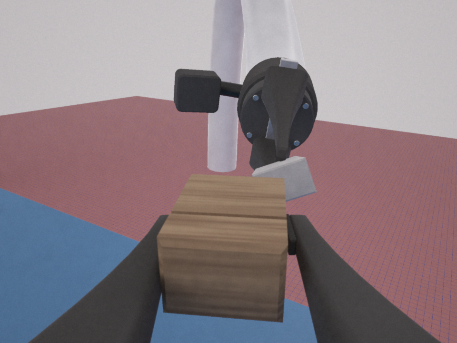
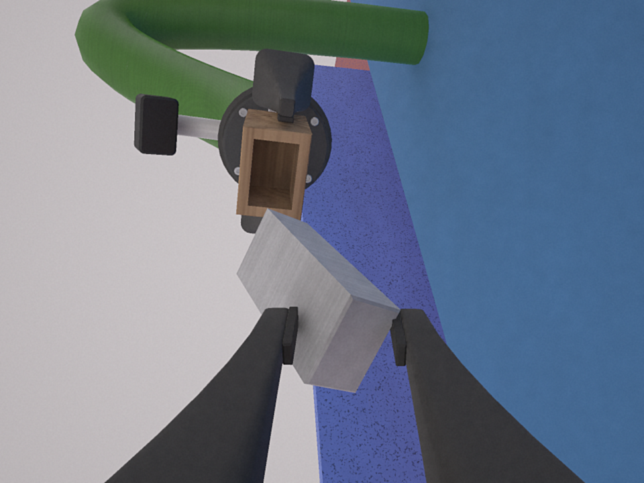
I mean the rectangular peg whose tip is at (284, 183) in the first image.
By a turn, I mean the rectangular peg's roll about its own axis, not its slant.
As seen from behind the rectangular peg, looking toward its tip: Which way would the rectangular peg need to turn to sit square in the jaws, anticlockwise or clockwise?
anticlockwise
